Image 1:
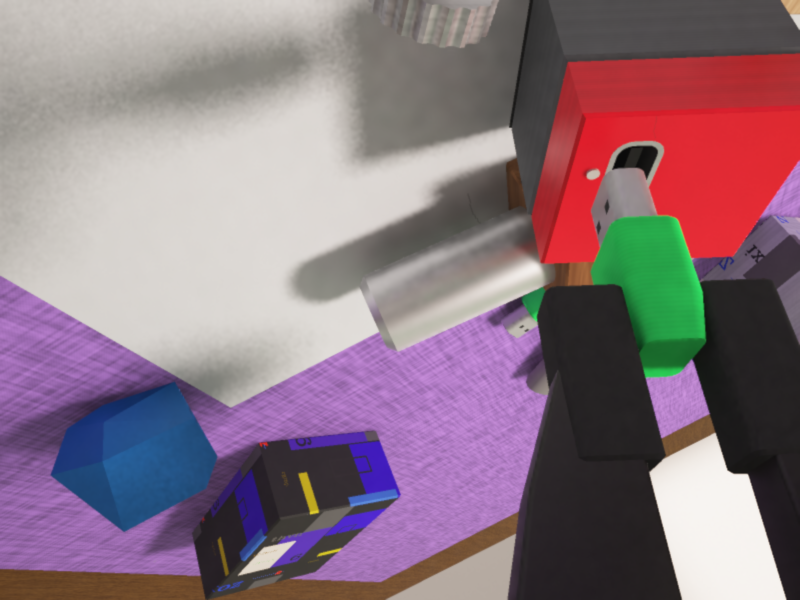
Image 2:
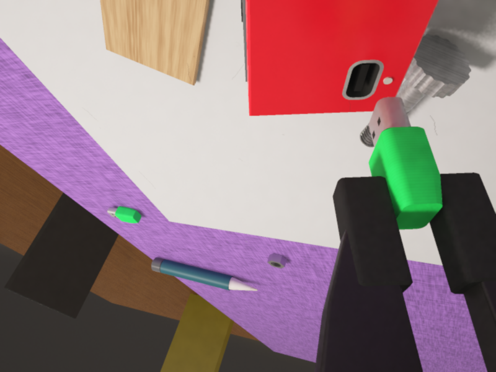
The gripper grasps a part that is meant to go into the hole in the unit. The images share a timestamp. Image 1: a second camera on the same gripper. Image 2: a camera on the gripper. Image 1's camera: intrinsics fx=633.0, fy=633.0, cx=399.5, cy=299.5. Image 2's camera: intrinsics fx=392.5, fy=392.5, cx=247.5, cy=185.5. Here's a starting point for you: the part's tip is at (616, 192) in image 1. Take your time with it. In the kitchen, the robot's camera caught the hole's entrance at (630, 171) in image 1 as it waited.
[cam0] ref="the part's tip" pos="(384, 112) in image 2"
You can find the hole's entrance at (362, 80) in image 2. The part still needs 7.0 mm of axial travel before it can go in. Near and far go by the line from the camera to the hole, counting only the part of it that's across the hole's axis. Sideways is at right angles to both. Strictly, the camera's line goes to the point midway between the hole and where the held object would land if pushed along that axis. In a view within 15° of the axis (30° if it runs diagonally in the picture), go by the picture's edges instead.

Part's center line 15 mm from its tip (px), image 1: (640, 278)
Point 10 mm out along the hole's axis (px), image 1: (646, 220)
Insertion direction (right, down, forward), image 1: [-0.03, -0.83, 0.55]
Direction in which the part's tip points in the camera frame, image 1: [-0.04, -0.85, 0.53]
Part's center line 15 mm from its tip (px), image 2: (400, 166)
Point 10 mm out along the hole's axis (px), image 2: (370, 114)
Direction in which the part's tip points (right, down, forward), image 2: [-0.04, -0.85, 0.53]
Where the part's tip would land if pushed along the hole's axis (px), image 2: (378, 89)
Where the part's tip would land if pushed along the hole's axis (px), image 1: (605, 157)
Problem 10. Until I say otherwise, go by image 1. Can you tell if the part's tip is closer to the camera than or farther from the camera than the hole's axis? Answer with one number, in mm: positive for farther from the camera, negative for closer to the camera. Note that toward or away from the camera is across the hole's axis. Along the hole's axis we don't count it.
-4.9
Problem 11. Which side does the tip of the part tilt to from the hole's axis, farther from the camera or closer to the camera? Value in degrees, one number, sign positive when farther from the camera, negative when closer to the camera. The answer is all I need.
-1
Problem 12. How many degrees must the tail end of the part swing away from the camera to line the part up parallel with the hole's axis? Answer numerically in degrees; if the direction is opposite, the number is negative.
-1
